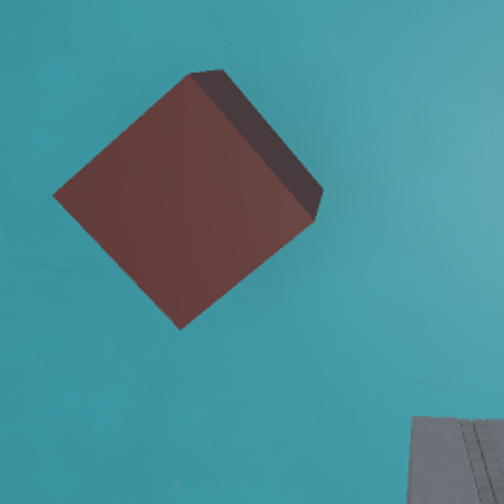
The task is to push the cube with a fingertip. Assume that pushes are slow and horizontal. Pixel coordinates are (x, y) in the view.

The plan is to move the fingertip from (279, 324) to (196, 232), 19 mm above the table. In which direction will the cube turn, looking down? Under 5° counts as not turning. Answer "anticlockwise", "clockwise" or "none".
clockwise
